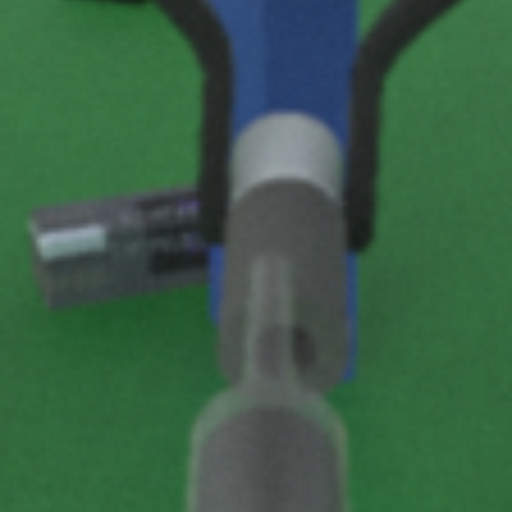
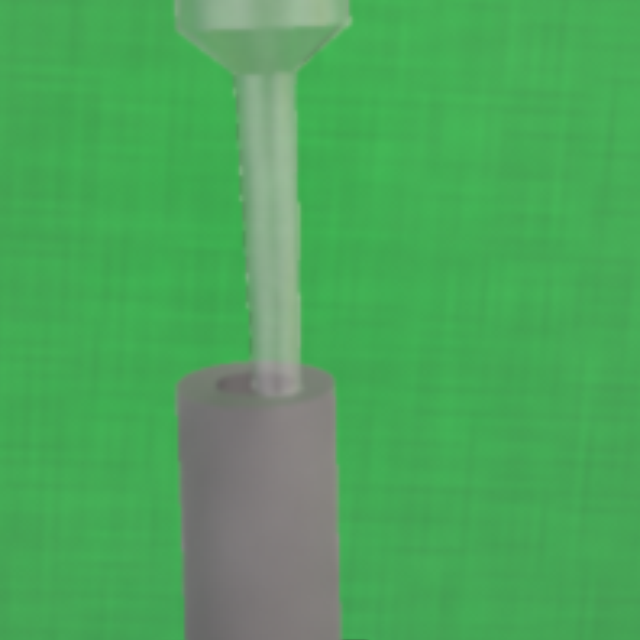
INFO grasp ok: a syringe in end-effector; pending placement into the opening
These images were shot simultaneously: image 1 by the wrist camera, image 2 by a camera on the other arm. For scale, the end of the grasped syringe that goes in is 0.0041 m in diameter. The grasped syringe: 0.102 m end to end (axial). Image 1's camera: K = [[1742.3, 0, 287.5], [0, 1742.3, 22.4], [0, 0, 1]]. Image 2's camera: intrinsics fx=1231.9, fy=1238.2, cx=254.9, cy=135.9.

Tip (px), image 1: [270, 270]
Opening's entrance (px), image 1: [283, 352]
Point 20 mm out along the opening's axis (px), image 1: [280, 495]
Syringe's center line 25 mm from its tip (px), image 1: [268, 449]
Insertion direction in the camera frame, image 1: [0.01, -0.40, 0.92]
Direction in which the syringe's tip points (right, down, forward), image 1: [0.00, -0.40, 0.92]
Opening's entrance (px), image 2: [255, 383]
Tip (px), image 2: [277, 388]
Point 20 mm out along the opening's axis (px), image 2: [247, 120]
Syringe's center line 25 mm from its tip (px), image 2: [262, 16]
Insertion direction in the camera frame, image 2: [0.03, 0.99, 0.10]
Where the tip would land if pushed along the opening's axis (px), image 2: [278, 427]
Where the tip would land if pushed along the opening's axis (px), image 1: [271, 254]
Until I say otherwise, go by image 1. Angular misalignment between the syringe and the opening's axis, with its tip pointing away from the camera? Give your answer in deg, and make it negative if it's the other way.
0
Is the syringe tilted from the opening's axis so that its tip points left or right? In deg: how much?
Left, 1°
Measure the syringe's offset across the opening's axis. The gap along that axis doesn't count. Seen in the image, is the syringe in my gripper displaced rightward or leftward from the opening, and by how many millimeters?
Leftward, 1.3 mm
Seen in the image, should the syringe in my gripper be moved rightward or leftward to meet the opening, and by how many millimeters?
Rightward, 1.3 mm
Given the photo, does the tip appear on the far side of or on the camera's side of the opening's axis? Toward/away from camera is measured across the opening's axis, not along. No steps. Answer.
Camera's side
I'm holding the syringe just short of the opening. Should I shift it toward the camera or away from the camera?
I should shift it away from the camera.
